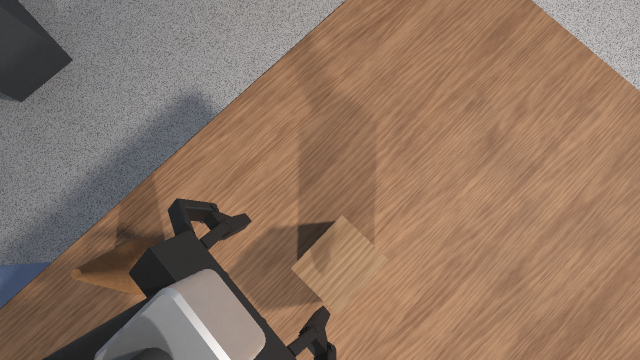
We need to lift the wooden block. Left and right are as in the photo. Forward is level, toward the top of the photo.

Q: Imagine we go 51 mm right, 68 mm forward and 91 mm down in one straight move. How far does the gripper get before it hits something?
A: About 24 mm
